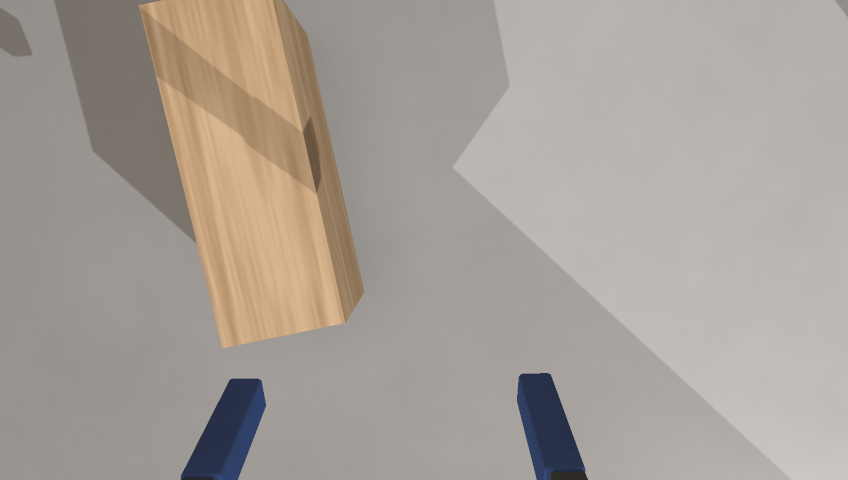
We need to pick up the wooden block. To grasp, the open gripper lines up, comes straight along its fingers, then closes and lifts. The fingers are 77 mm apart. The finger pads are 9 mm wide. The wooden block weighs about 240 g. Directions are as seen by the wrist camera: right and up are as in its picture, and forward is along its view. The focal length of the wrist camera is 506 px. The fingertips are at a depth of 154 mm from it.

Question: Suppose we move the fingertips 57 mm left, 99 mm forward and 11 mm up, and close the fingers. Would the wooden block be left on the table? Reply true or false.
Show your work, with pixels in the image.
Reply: Open fingertips: [212, 310] and [367, 307]
Their height above the table: 6 mm
Way in: clear.
The fingers overlap it by 16 mm from their tips.
They only catch its edge, so the first finger pushes it aside.
Answer: true

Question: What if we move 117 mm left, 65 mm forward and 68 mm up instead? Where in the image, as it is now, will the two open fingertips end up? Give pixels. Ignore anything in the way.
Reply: [40, 190] and [219, 188]

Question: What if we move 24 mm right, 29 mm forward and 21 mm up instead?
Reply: [355, 309] and [567, 305]
